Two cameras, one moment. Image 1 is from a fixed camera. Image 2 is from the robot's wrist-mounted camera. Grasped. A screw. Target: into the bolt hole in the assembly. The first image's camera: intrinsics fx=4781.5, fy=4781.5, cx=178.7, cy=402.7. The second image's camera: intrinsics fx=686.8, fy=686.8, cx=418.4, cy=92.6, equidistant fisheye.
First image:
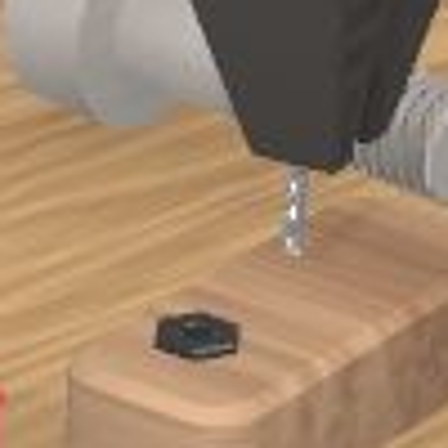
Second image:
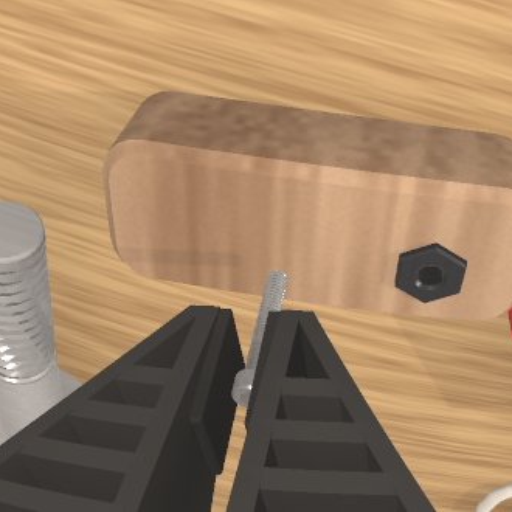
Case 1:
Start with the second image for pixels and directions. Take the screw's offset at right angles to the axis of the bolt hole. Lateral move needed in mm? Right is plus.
22.0 mm

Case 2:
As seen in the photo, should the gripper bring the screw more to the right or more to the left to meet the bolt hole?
It should bring it more to the right.

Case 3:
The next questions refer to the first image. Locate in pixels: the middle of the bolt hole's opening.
(197, 330)

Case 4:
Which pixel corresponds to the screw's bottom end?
(292, 249)

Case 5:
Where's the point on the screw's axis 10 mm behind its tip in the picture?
(297, 174)

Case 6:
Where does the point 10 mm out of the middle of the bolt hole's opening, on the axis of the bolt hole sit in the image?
(201, 254)

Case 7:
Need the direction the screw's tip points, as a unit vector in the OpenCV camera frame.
[-0.05, 0.89, 0.46]

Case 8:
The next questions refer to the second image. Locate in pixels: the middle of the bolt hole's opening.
(430, 278)

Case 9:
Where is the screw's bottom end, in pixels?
(277, 277)

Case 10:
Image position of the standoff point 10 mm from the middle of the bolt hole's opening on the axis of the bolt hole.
(431, 326)

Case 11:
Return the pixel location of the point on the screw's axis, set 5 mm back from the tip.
(272, 300)

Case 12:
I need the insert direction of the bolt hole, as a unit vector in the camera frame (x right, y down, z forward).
[-0.01, -0.45, 0.89]

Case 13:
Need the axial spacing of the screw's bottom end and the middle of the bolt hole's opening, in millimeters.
2.3 mm

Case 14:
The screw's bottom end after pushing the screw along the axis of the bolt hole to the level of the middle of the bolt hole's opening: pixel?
(280, 266)

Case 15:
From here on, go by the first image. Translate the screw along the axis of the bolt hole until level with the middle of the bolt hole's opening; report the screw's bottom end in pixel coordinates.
(291, 266)
